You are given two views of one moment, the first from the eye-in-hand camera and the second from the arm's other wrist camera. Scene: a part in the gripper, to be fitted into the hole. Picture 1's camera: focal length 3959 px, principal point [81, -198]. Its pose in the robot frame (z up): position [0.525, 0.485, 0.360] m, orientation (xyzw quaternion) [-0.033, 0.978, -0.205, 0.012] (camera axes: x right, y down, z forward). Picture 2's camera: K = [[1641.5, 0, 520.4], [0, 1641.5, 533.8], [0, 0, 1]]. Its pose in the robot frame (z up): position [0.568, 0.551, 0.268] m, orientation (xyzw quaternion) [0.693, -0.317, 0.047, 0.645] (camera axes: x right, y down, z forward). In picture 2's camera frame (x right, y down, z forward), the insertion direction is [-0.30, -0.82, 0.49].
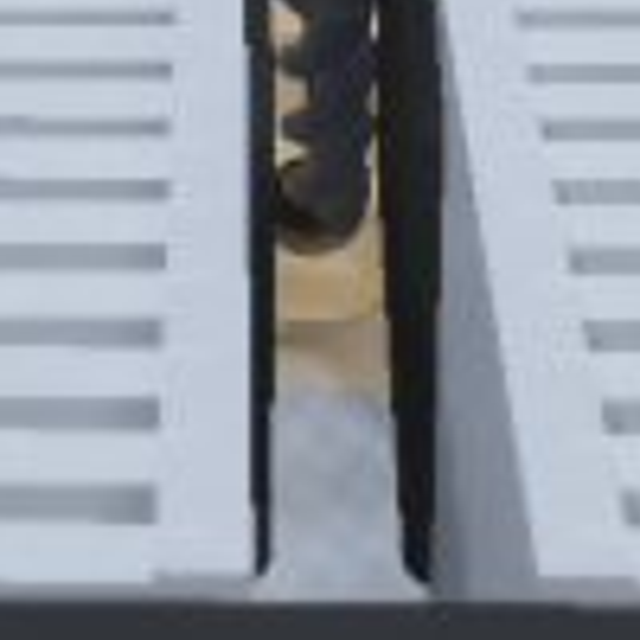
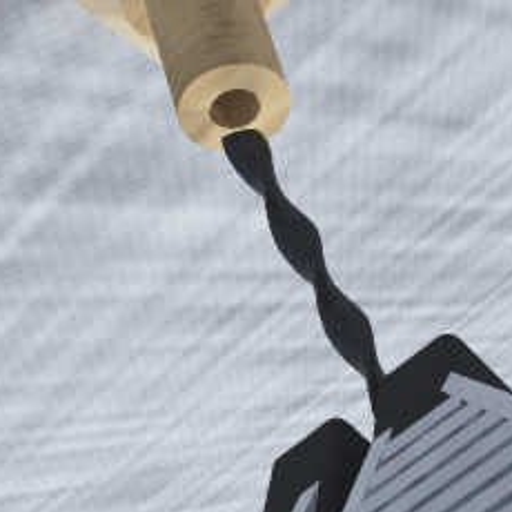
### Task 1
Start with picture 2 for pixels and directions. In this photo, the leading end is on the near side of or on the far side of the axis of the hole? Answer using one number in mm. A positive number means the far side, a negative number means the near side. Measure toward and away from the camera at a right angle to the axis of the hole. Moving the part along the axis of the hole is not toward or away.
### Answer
0.6
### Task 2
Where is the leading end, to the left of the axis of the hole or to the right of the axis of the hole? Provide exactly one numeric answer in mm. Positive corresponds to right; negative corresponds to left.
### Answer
-0.3
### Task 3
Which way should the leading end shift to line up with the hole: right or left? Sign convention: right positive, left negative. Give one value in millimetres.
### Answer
0.3
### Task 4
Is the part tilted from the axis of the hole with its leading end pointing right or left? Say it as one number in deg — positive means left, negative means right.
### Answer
11
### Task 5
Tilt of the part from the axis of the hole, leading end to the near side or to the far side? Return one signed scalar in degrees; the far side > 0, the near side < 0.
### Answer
-14
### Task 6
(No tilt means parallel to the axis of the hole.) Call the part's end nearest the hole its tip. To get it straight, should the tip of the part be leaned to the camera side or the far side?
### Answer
Lean it 14° to the far side.
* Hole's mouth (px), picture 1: [312, 206]
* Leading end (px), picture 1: [327, 201]
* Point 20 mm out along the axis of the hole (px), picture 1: [324, 243]
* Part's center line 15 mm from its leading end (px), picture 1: [326, 101]
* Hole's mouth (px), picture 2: [235, 109]
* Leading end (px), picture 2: [240, 136]
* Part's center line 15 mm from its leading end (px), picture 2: [323, 284]
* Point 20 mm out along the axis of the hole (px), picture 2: [291, 291]
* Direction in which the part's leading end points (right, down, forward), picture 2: [-0.48, -0.84, 0.24]
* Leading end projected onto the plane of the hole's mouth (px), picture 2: [233, 115]
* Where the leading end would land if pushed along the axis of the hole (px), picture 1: [325, 197]
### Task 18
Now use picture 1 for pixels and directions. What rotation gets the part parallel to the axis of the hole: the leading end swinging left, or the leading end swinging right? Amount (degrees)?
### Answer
2° left
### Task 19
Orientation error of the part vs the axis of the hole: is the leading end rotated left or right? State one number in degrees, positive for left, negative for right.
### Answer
-2
